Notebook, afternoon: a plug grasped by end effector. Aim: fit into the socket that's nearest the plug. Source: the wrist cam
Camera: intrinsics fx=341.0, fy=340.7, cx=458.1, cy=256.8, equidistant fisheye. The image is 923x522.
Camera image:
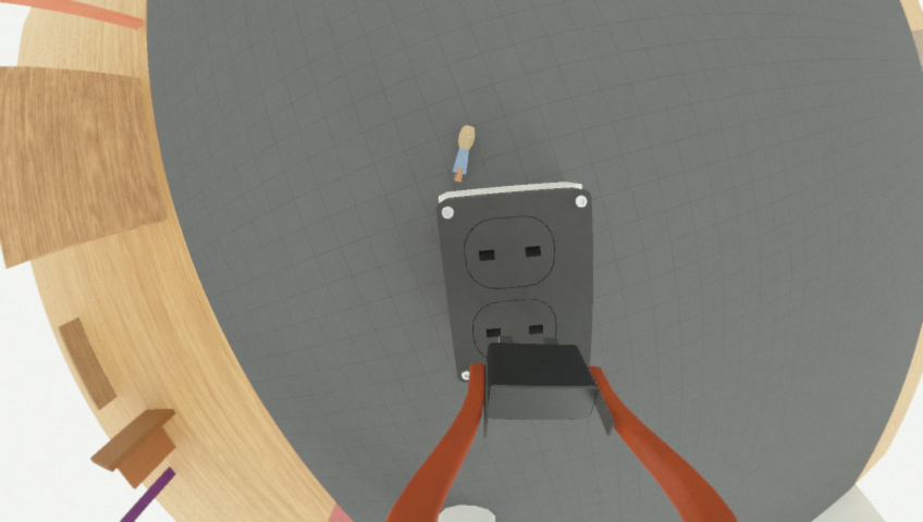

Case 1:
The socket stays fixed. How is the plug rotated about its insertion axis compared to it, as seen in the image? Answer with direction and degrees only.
clockwise 8 degrees

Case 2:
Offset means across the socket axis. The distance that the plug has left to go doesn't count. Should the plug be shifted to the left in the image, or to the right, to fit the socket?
It should be shifted to the left.

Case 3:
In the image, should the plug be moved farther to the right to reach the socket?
No
